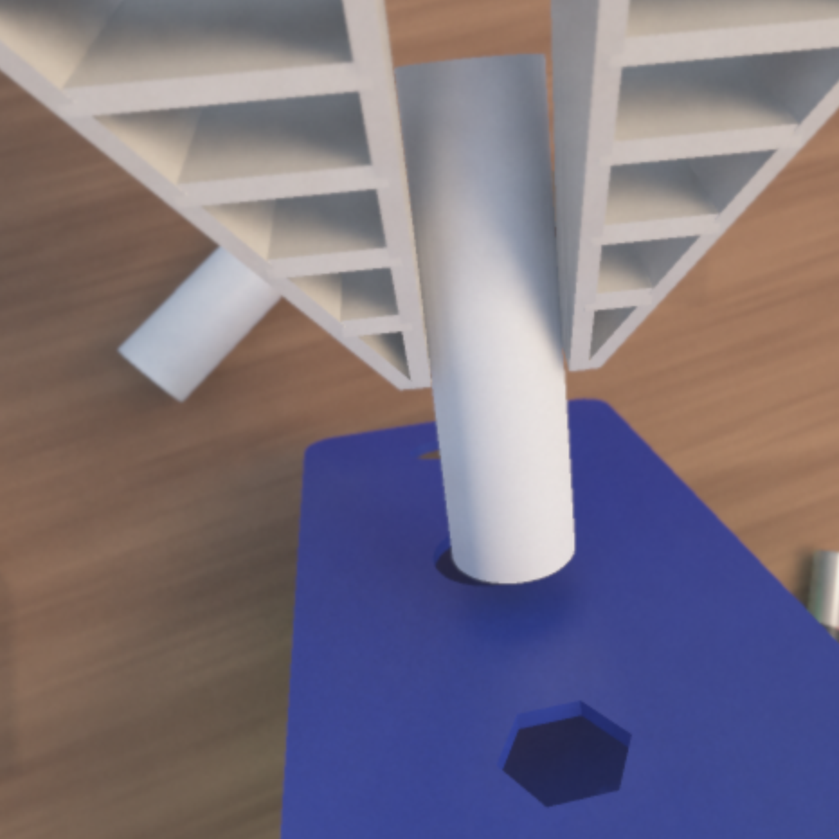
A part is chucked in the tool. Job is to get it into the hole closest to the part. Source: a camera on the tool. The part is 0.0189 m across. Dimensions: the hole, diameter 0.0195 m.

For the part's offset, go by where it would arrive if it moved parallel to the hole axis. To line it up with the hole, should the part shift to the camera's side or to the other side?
the other side
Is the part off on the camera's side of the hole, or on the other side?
the camera's side
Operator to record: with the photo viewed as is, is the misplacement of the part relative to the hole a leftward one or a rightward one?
Rightward
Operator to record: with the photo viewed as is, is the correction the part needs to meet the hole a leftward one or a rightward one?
Leftward
